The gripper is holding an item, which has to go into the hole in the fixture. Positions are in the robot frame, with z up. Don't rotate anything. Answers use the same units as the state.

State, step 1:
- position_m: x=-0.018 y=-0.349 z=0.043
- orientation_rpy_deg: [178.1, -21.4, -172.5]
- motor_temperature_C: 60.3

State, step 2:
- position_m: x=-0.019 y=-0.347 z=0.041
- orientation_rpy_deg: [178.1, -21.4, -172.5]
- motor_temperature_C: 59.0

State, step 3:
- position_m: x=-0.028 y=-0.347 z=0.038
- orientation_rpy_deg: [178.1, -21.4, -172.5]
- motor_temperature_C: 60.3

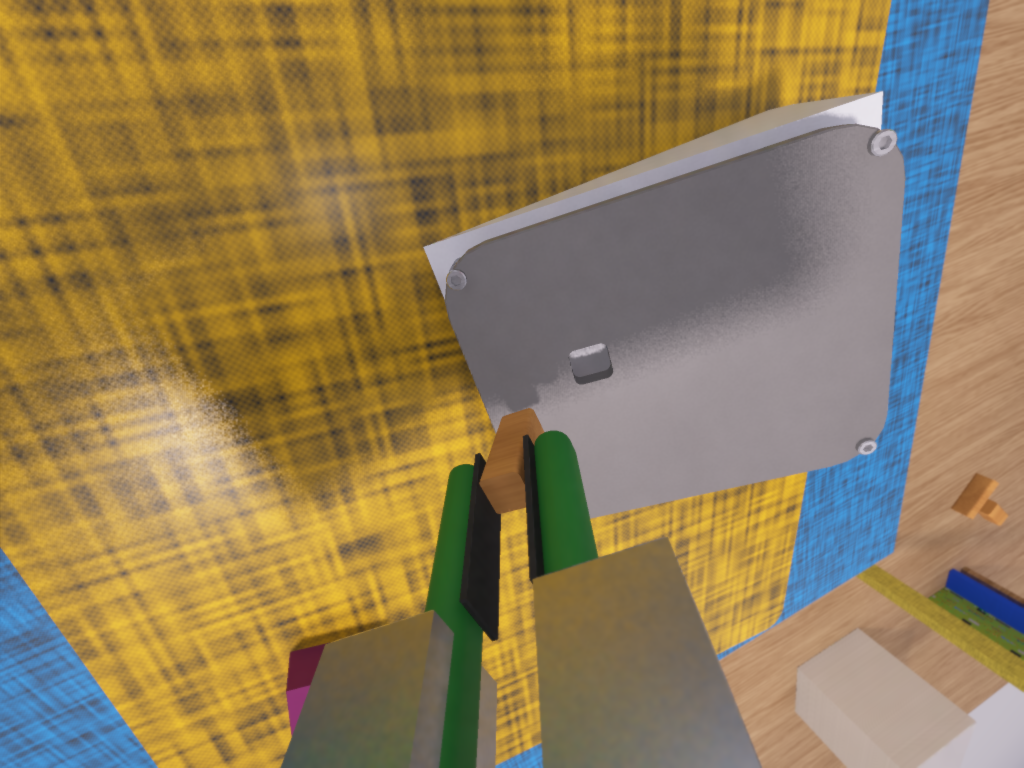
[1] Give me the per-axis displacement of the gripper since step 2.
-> x=-0.009 y=0.000 z=-0.003

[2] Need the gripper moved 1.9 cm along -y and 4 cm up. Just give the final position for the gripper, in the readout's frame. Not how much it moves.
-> x=-0.028 y=-0.366 z=0.078
